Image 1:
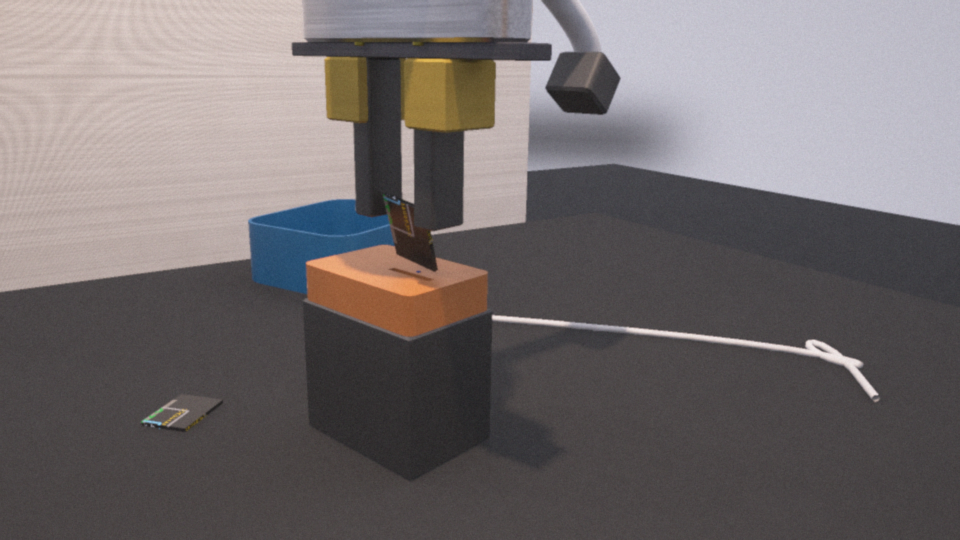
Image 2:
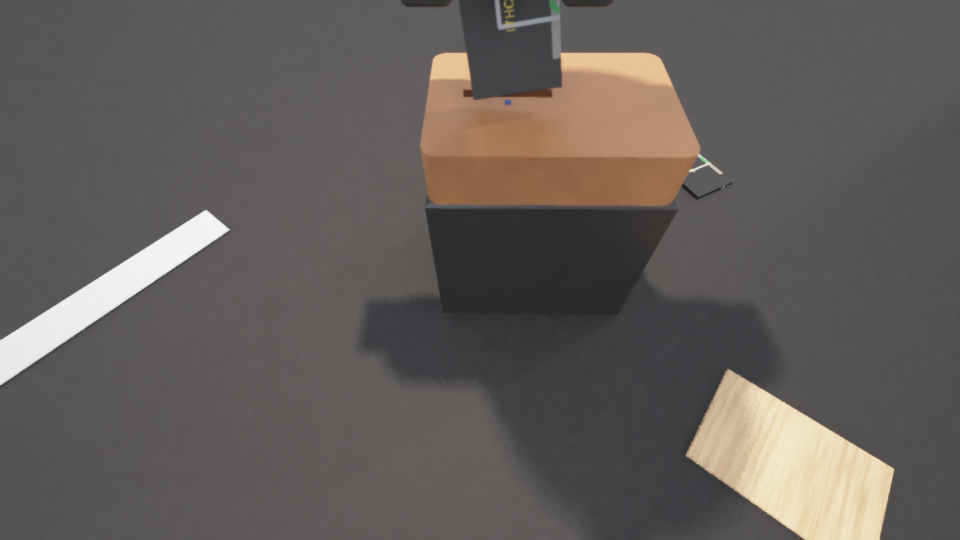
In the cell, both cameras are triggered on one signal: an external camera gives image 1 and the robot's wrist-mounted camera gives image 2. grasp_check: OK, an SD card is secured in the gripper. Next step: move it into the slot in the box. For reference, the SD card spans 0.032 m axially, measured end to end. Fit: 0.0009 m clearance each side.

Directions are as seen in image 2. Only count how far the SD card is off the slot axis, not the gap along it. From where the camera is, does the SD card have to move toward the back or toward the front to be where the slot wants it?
back

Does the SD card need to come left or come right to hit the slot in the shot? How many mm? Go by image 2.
Left, 3 mm

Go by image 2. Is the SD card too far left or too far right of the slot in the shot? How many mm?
Right, 3 mm

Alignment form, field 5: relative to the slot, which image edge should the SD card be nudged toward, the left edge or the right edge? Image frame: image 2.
Left edge

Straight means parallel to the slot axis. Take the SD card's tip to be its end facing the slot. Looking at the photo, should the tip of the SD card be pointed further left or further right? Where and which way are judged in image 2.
It should be pointed further left.

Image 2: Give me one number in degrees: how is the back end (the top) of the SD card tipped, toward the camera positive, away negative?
-21°
